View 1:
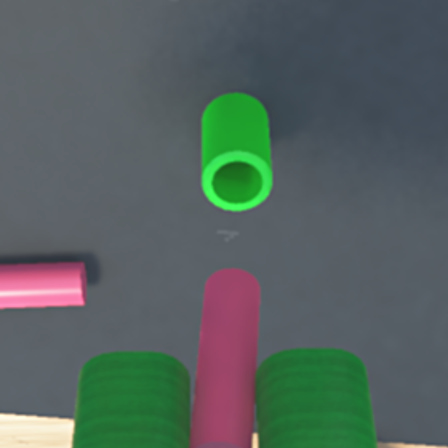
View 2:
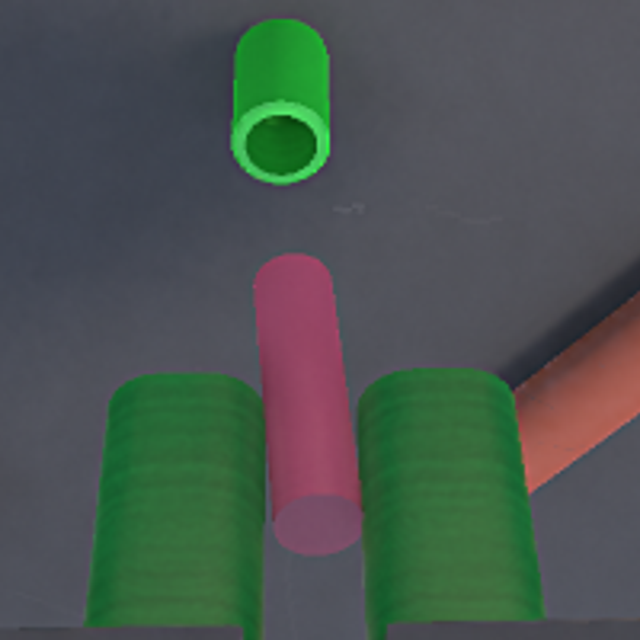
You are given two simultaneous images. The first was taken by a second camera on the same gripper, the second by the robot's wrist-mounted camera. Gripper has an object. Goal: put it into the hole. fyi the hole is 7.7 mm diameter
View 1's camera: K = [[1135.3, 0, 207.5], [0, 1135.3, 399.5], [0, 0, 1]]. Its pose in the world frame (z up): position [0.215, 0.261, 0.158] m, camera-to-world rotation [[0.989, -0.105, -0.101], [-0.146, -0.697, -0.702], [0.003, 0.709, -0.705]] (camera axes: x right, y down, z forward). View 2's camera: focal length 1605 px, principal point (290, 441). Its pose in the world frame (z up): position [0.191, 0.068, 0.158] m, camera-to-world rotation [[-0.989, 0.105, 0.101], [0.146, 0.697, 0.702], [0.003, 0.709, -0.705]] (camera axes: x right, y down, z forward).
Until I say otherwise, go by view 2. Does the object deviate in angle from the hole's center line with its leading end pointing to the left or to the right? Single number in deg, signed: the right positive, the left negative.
-3.8

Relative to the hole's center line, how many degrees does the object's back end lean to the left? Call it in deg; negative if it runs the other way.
-3.8

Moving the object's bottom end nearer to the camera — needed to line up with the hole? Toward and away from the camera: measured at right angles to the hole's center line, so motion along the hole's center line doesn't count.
no

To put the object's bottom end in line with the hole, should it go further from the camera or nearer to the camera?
further
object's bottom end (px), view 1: (232, 290)
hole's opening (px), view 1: (237, 183)
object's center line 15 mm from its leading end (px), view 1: (226, 368)
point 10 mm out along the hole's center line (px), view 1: (238, 223)
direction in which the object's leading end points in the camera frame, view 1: [0.06, -0.71, 0.70]
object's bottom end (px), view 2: (292, 285)
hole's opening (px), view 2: (281, 145)
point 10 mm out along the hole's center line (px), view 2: (281, 203)
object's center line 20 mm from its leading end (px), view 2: (308, 432)
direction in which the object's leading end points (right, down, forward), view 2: [-0.07, -0.70, 0.71]
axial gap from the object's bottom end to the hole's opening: 24 mm
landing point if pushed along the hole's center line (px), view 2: (291, 139)
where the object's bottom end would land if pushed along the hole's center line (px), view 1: (229, 187)

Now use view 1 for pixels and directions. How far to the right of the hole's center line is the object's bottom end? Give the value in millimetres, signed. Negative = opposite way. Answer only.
-1

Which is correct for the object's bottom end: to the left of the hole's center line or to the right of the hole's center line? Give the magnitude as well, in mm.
1 mm left

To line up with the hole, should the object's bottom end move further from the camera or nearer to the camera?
nearer
